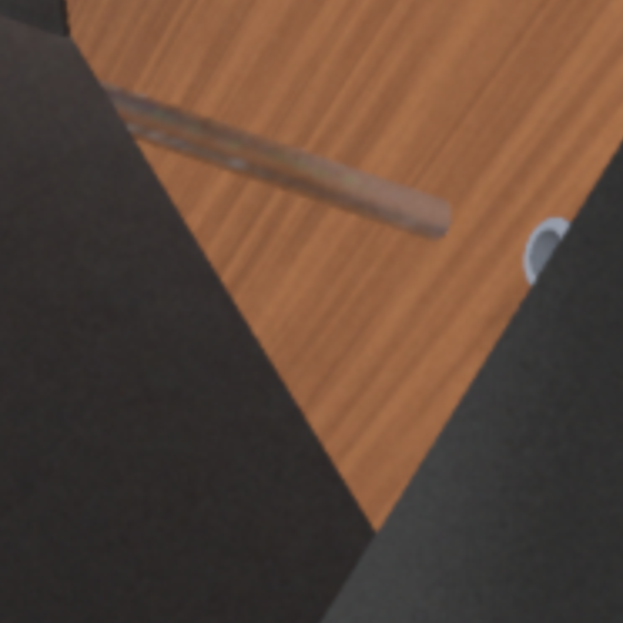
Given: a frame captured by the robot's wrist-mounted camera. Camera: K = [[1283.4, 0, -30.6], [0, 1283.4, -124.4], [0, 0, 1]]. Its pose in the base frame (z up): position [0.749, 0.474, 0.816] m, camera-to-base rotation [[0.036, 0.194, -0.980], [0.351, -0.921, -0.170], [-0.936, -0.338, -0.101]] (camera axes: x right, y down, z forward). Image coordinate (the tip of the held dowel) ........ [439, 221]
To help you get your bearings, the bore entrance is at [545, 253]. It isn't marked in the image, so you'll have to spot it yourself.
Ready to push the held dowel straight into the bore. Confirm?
No. Shift the held dowel 0.7 mm towards the camera. Then guide it straight in.

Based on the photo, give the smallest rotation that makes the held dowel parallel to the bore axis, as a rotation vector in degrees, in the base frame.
[0, 0, 0]

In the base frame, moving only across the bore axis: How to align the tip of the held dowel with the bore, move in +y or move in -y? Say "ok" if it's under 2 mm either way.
ok
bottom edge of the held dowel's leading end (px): [433, 242]
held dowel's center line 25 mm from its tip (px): [188, 134]
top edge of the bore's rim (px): [552, 229]
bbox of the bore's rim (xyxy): [529, 229, 561, 278]
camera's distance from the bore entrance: 13.4 cm
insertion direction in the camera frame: [0.94, 0.34, 0.10]
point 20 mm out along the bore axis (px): [348, 185]
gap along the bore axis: 10.3 mm
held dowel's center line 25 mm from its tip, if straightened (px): [188, 134]
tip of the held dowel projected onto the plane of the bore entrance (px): [539, 255]
